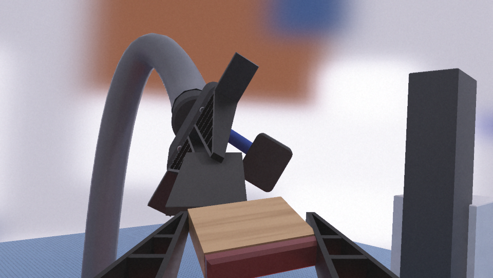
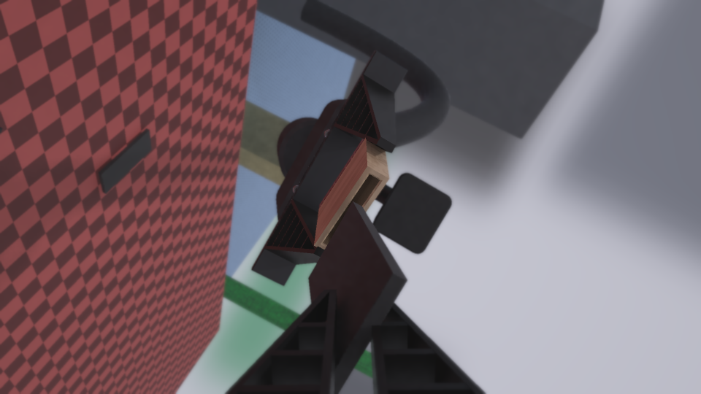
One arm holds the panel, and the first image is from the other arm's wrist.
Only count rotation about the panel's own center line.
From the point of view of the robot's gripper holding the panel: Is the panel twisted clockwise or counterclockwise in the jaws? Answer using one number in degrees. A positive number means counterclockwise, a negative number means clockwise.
-31

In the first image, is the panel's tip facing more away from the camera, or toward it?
toward
